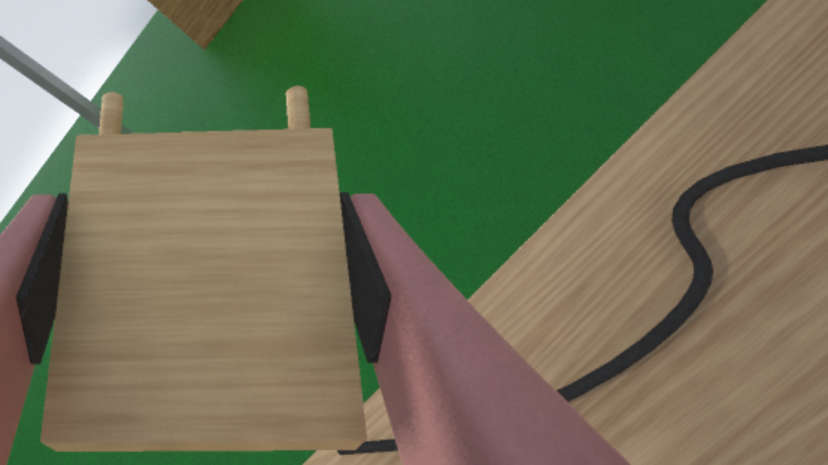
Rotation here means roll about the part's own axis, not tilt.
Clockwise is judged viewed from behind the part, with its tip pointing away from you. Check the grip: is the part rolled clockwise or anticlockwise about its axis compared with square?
Anticlockwise
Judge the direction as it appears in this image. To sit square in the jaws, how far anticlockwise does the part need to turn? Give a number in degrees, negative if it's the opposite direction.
-3
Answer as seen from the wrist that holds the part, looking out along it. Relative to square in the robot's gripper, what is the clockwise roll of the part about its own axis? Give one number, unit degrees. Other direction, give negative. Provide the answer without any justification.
-3
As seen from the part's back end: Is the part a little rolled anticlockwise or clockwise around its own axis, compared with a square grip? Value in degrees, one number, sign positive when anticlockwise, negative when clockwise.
3
